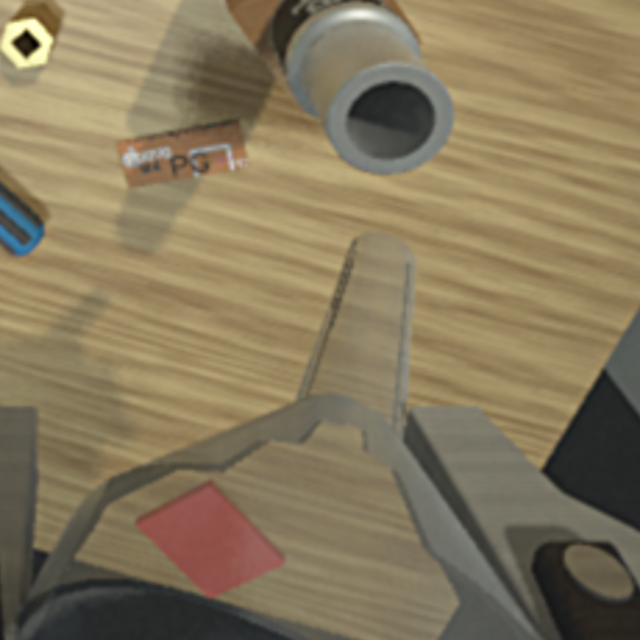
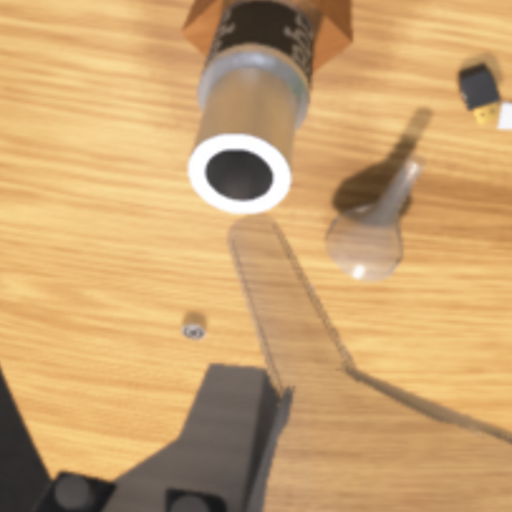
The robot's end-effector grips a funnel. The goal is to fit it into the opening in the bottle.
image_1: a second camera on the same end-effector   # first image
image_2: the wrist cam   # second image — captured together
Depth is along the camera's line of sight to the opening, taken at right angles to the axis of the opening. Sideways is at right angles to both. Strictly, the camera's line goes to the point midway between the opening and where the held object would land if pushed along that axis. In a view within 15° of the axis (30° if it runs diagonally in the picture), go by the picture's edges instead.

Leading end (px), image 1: (381, 260)
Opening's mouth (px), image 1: (390, 121)
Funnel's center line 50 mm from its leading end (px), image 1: (319, 557)
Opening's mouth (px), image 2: (239, 175)
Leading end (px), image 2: (253, 235)
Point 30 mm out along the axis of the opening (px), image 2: (222, 282)
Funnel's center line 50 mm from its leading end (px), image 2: (364, 479)
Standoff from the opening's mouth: 28.8 mm
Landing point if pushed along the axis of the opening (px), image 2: (266, 134)
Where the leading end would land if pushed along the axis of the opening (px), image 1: (340, 170)

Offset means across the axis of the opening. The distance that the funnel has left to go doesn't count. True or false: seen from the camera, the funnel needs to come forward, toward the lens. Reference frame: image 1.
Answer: True

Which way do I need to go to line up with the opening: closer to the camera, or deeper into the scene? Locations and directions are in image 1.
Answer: Closer to the camera.

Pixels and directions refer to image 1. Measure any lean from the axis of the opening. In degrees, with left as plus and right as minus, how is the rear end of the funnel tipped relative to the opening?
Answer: +19°

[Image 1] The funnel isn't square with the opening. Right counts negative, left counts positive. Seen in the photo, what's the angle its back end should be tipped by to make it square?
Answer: -19°

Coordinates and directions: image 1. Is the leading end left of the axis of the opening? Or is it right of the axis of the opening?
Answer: Left

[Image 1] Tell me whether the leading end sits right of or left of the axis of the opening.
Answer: Left
